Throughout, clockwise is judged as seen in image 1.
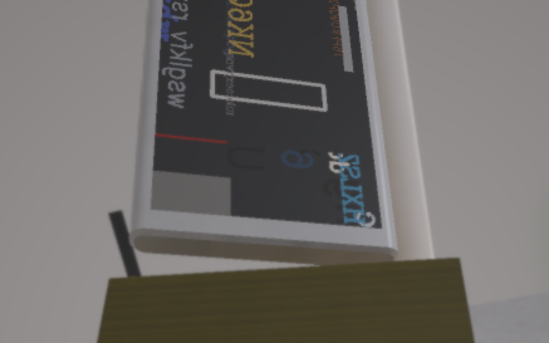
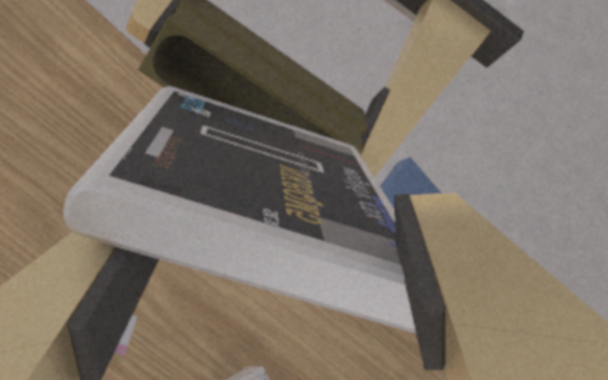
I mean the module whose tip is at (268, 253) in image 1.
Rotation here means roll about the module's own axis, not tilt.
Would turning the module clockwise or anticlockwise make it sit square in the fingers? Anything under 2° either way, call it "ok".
Clockwise
